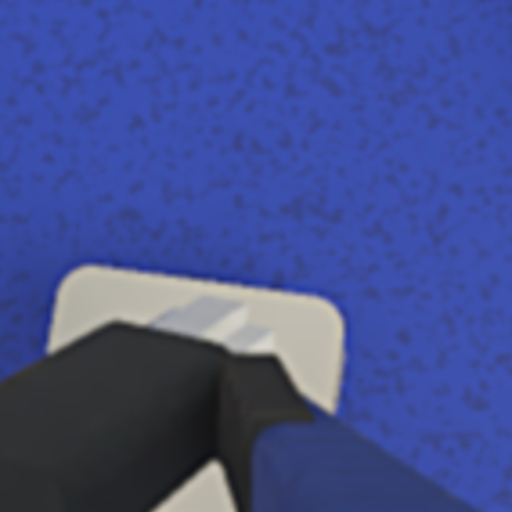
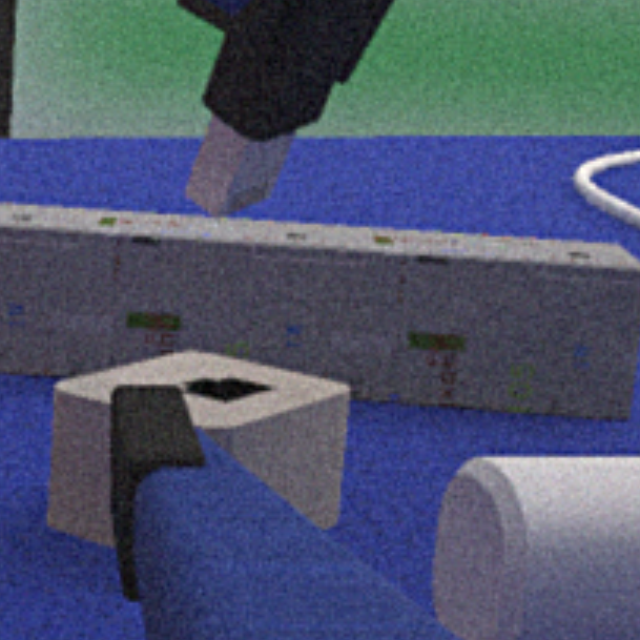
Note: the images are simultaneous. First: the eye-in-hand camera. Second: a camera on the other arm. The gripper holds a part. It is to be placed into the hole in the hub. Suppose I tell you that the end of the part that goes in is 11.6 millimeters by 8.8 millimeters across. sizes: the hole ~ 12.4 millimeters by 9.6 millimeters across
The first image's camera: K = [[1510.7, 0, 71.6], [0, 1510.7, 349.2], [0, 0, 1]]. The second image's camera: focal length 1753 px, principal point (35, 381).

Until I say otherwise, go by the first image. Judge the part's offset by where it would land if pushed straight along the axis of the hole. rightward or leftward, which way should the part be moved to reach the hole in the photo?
leftward

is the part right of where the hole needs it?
yes

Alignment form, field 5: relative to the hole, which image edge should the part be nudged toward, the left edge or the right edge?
Left edge

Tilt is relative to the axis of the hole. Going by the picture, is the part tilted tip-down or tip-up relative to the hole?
tip-up

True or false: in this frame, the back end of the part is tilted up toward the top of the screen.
False

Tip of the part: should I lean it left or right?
Left.

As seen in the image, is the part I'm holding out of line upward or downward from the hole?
upward

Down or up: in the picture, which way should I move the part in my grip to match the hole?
down
